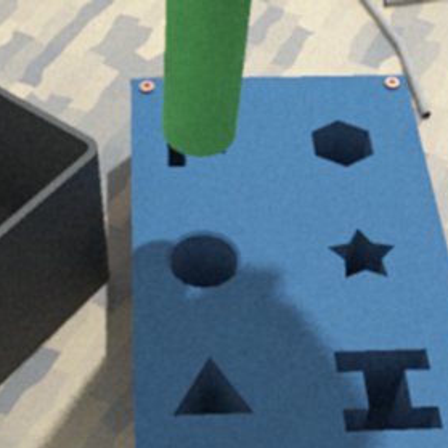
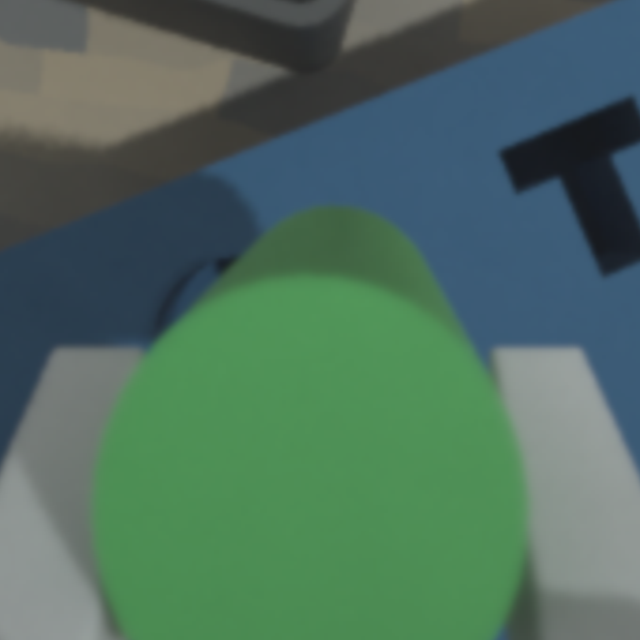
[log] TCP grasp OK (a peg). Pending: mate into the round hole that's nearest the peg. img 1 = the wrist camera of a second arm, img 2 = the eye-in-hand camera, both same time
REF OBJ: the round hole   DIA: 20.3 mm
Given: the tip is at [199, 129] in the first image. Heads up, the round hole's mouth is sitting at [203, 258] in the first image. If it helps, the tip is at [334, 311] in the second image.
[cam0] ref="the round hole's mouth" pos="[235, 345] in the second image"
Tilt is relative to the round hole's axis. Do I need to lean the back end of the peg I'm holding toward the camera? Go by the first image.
No.

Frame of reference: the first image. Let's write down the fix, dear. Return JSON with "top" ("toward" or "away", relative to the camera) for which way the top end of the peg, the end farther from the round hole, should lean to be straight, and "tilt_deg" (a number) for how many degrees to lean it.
{"top": "away", "tilt_deg": 2.3}

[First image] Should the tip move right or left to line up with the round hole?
right

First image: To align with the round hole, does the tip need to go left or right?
right

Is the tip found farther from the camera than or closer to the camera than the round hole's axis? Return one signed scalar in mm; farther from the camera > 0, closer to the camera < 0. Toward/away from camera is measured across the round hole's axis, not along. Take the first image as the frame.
+12.7
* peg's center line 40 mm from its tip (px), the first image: [208, 1]
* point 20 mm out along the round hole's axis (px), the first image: [204, 210]
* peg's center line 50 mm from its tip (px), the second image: [323, 395]
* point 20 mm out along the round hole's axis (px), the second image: [226, 360]
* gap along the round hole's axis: 37.5 mm
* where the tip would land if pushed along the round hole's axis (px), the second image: [331, 293]
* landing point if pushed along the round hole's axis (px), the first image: [197, 226]

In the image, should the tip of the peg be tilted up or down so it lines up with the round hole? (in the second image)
down

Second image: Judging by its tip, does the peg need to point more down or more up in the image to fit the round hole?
down

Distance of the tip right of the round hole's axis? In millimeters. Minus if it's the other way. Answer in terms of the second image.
+11.4

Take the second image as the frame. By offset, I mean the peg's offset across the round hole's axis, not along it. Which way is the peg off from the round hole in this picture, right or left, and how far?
Right, 11.4 mm
